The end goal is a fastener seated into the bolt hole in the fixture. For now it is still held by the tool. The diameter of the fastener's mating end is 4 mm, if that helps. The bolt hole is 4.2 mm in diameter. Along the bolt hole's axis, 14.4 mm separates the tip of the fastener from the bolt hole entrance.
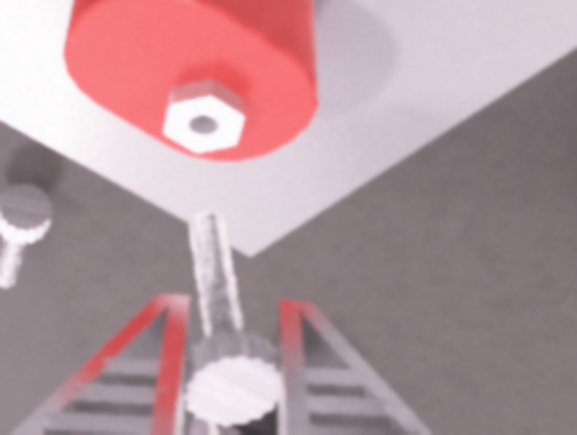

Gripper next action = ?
Tilt the fastener's back end 9.2° left and 9.4° to the far side, pivoting on its leading end. Shift the fastener 1.0 mm left and 0.5 mm to the far side. Then guide it straight in.
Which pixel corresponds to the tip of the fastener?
x=206, y=222
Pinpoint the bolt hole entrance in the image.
x=203, y=125
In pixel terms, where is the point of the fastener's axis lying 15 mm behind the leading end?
x=225, y=333
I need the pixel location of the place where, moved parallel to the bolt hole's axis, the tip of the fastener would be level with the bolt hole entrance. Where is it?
x=211, y=123
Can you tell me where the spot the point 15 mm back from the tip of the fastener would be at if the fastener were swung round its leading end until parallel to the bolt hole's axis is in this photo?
x=200, y=349
